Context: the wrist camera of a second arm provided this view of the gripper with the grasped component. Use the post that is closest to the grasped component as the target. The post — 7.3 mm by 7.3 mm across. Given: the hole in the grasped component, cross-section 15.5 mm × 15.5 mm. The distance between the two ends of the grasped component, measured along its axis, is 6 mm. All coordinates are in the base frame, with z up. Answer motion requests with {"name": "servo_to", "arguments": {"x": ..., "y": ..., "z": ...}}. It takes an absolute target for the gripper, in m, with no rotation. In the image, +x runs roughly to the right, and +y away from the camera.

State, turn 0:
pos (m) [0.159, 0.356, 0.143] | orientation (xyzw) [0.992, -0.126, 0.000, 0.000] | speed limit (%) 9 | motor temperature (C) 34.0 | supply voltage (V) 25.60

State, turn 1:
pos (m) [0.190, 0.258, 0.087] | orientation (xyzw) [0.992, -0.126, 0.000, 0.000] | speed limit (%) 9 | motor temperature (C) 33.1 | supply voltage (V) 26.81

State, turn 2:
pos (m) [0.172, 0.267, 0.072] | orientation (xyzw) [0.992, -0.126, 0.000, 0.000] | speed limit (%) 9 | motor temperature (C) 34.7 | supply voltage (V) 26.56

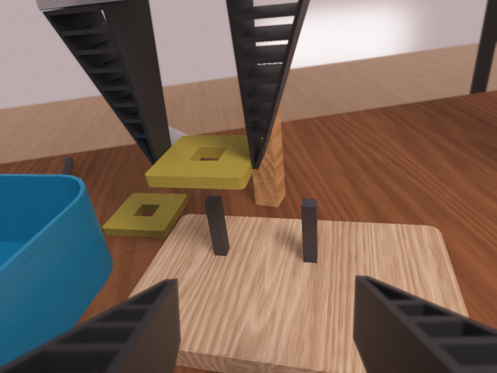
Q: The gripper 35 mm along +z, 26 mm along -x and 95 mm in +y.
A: {"name": "servo_to", "arguments": {"x": 0.146, "y": 0.362, "z": 0.107}}
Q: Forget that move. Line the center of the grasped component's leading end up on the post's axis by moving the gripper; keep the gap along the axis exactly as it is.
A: {"name": "servo_to", "arguments": {"x": 0.170, "y": 0.266, "z": 0.072}}
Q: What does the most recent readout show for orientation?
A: [0.992, -0.126, 0.000, 0.000]
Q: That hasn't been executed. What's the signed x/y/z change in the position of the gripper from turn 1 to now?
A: [-0.018, 0.009, -0.015]
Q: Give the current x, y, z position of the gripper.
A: [0.172, 0.267, 0.072]
